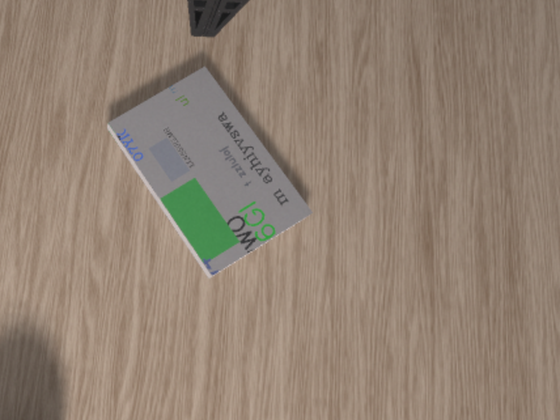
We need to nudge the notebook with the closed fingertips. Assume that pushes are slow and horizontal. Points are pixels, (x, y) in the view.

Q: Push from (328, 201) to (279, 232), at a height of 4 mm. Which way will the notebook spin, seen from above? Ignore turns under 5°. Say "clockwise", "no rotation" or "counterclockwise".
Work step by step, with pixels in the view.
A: In the view, it goes mostly left.
The center of mass is at (206, 169).
The push's line passes below the center of mass.
Pushing left, below the center of mass, turns it clockwise.
Answer: clockwise
